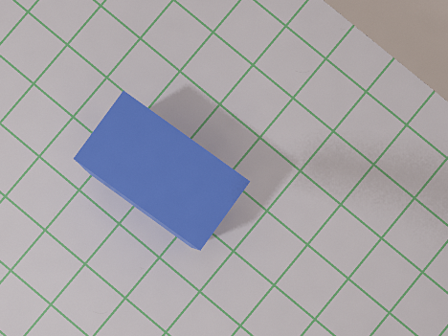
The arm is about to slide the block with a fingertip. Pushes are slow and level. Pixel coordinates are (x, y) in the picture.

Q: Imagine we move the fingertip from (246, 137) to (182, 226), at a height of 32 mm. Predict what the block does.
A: It slides, and turns clockwise by about 55° (seen from above).
